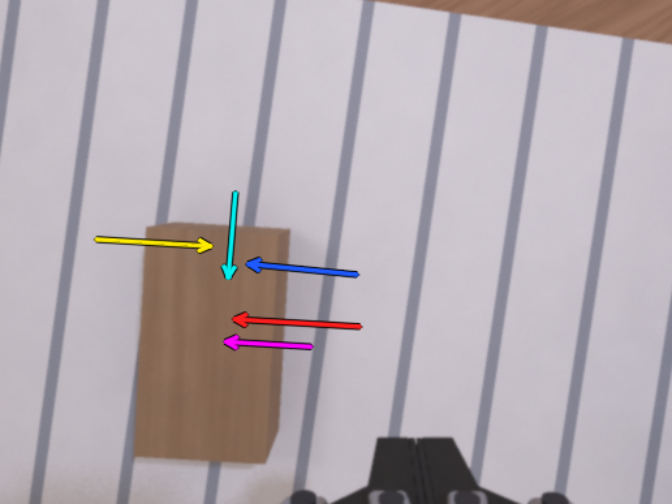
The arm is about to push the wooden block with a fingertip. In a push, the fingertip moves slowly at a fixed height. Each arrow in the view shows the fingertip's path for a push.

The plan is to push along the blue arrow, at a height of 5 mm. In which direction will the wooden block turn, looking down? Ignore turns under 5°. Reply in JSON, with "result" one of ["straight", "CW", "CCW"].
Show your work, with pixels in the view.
The push goes from (356, 274) to (248, 264).
In the view, it goes mostly left.
The center of mass is at (217, 335). Projected to the push's height, it's at (224, 328).
The push's line passes above the center of mass.
Pushing left, above the center of mass, turns it counterclockwise.
Answer: {"result": "CCW"}
